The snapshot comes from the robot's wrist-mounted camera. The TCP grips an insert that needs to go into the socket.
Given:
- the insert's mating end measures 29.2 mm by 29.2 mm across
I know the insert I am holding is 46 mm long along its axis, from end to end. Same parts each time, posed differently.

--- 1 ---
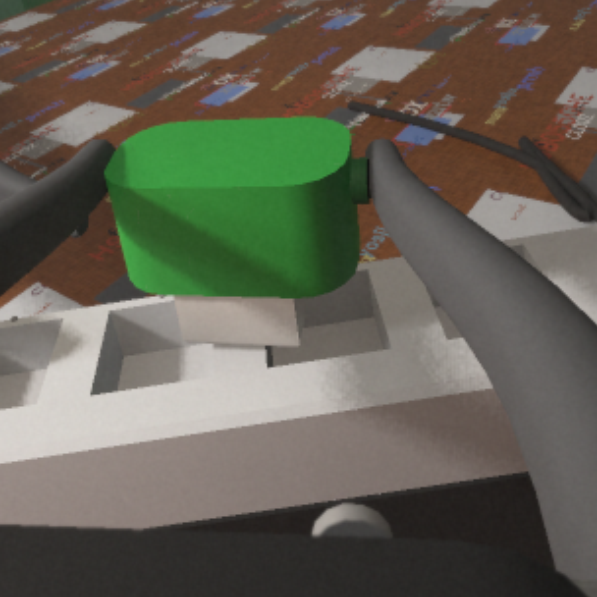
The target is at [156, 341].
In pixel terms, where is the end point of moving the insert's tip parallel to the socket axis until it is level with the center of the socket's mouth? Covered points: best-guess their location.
[255, 317]

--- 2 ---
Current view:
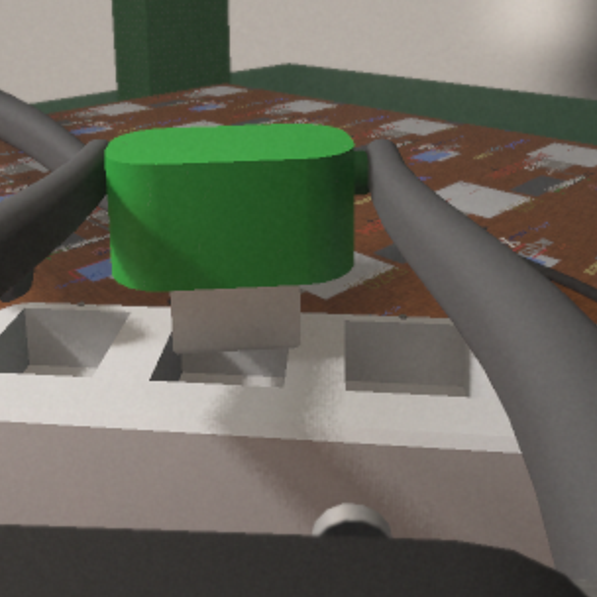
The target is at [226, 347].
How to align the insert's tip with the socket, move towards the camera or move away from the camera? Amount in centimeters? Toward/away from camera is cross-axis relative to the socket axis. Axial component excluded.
towards, 0.64 cm
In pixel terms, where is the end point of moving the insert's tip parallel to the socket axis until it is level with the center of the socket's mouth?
[235, 332]

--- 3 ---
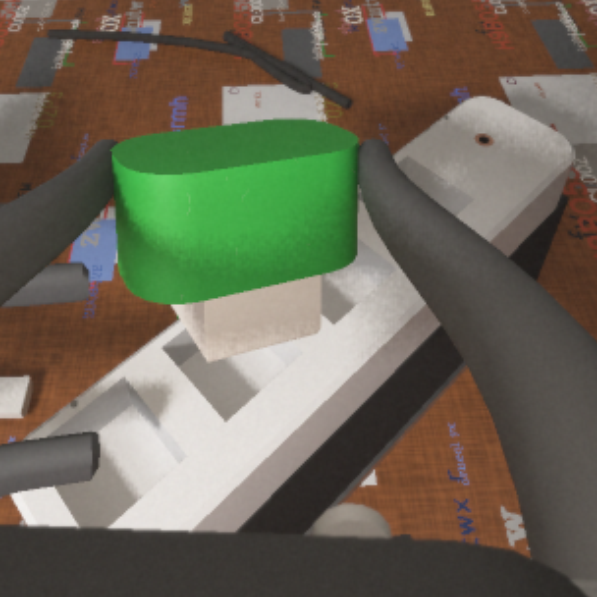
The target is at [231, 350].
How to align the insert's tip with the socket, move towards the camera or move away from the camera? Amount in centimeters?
away, 1.26 cm
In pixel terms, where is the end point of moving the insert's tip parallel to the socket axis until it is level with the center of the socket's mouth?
[246, 389]

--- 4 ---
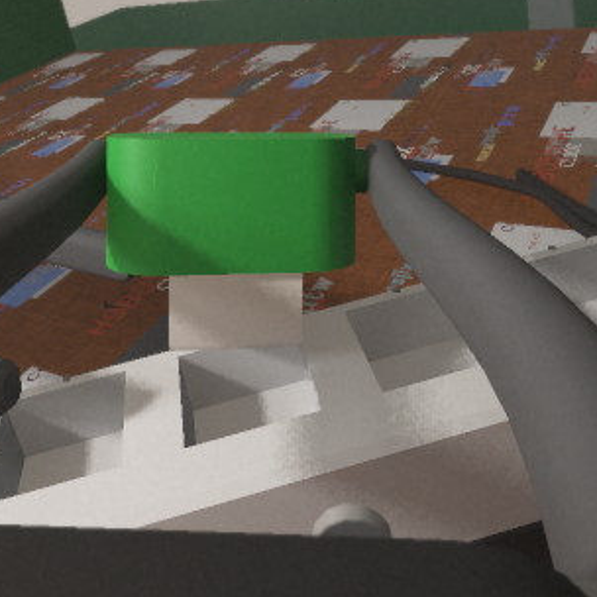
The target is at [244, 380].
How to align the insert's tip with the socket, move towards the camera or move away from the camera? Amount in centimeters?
towards, 0.84 cm
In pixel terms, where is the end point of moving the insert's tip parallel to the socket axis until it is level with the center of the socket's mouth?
[238, 357]

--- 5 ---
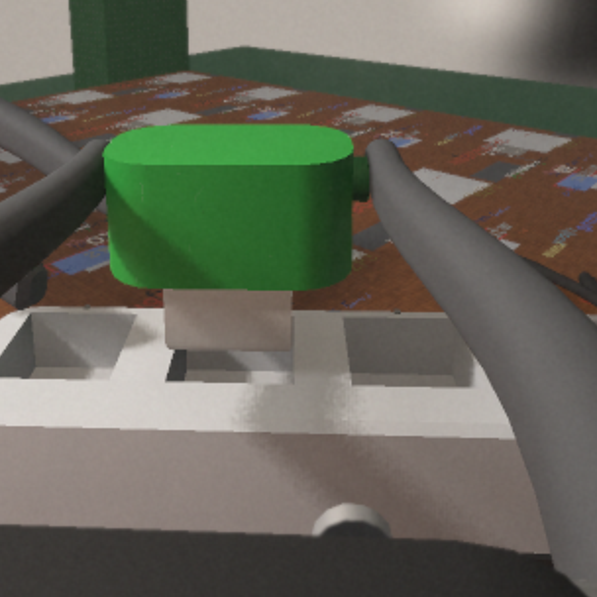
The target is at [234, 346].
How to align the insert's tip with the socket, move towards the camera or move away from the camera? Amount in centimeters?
0.00 cm
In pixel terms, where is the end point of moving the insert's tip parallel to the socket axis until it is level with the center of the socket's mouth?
[234, 346]

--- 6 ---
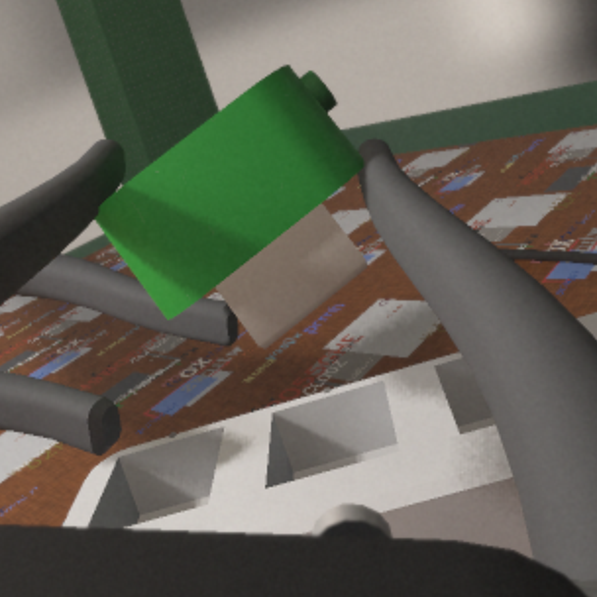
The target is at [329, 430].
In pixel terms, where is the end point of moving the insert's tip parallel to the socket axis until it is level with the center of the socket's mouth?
[355, 420]

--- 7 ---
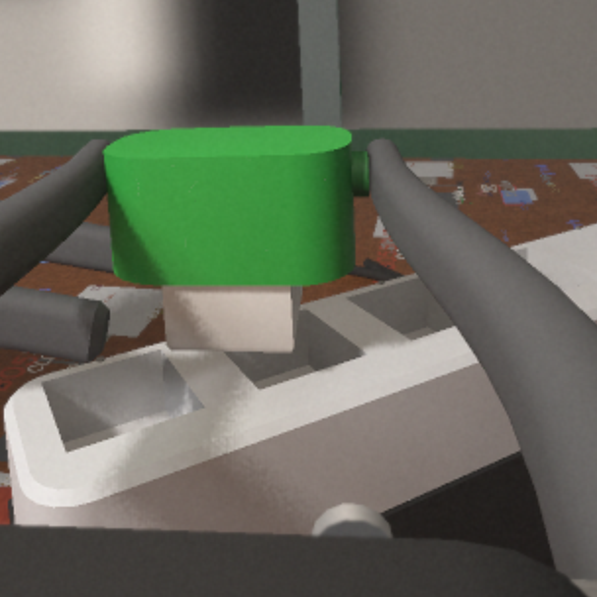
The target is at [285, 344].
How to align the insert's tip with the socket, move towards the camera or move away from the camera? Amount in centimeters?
away, 0.51 cm
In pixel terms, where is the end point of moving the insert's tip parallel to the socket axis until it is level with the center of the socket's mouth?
[241, 357]
